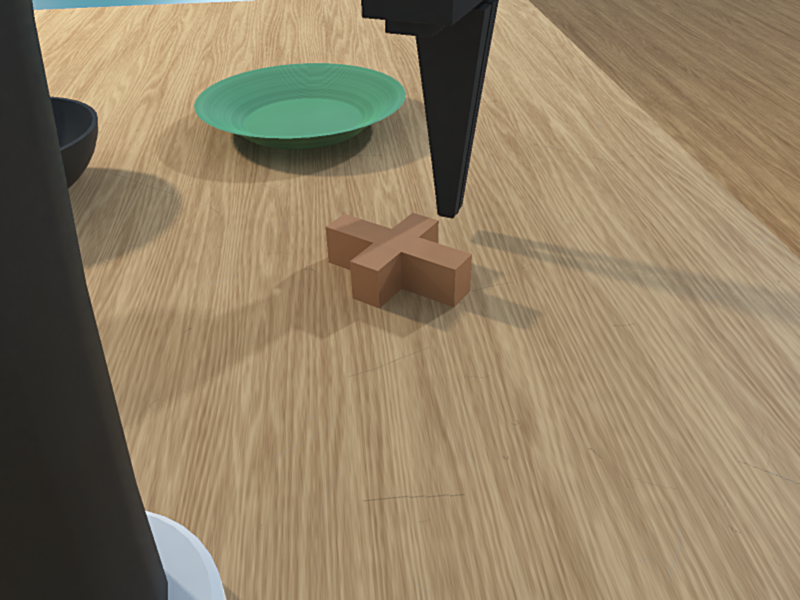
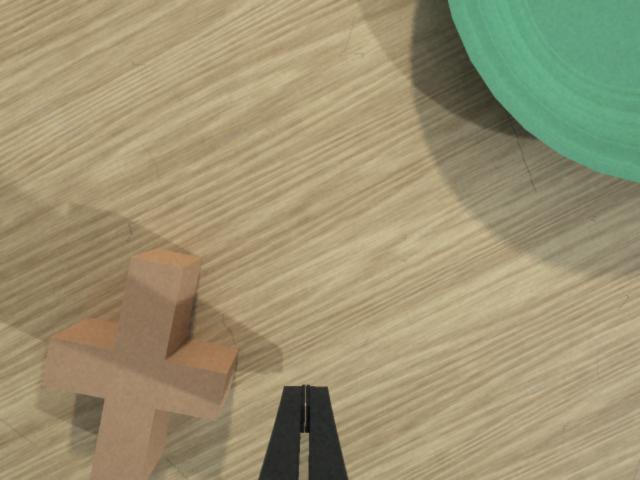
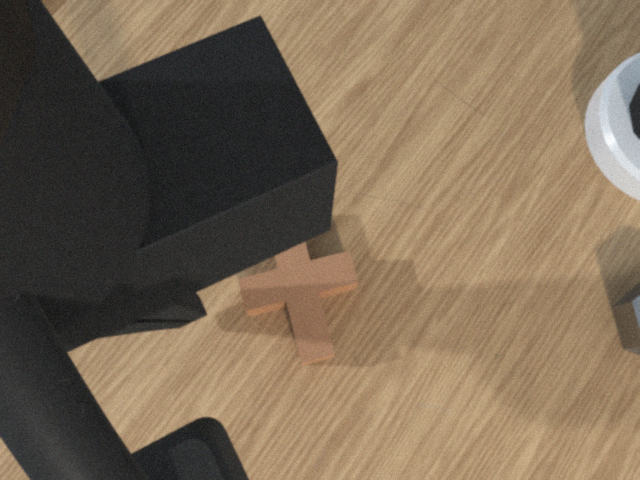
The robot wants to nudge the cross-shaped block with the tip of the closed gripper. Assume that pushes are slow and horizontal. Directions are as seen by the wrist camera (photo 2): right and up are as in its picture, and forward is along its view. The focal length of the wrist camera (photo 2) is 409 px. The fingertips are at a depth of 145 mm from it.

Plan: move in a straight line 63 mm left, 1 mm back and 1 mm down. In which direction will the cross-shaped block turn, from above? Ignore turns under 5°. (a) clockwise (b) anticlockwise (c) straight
a

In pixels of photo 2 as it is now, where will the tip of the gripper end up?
(126, 401)

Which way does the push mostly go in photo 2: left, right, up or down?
left

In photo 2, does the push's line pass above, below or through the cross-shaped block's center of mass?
Below it
